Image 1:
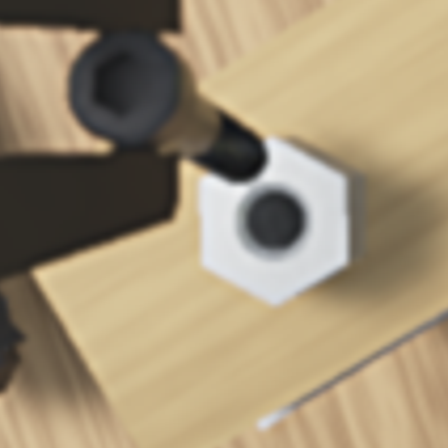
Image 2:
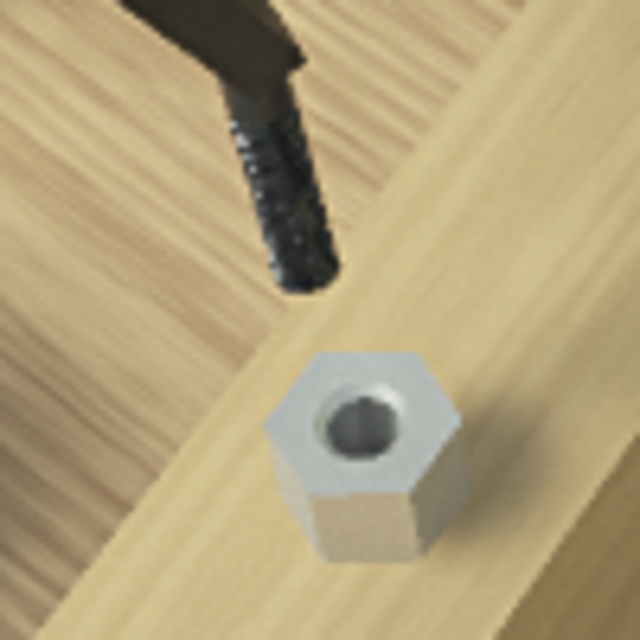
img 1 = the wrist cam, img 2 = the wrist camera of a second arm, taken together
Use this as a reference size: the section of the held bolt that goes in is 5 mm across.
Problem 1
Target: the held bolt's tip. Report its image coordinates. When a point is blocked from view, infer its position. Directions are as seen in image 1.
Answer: (241, 157)
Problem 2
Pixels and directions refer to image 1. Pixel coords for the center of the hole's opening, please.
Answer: (273, 221)
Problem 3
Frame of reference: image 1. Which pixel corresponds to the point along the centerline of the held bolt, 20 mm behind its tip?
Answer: (172, 115)
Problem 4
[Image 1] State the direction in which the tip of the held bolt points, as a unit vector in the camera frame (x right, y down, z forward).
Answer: [0.05, 0.19, 0.98]
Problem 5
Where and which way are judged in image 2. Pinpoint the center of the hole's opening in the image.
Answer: (362, 421)
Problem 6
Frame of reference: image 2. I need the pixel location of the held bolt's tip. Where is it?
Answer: (307, 273)
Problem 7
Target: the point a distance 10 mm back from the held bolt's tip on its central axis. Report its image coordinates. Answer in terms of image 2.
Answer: (279, 170)
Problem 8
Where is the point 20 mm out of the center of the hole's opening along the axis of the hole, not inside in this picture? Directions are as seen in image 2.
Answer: (328, 256)
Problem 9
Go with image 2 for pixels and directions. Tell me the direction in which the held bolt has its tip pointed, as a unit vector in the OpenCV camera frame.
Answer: [0.10, 0.65, 0.76]
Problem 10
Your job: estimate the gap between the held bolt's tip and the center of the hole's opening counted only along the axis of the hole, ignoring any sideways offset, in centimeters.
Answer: 1.1
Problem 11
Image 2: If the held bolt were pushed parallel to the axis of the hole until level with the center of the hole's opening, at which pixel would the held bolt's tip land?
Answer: (327, 364)
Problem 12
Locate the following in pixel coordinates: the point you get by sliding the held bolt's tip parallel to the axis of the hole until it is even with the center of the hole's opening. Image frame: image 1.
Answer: (273, 153)
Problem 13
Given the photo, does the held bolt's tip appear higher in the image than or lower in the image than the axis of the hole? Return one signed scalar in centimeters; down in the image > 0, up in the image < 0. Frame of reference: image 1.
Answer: -0.6
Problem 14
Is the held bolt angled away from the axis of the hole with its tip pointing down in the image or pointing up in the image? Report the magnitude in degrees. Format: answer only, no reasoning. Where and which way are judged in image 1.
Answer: 10 deg down
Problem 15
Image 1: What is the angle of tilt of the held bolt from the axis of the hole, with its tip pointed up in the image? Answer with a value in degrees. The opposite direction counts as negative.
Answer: -10
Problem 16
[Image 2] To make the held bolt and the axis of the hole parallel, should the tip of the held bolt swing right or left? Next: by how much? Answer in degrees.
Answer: 2 deg left
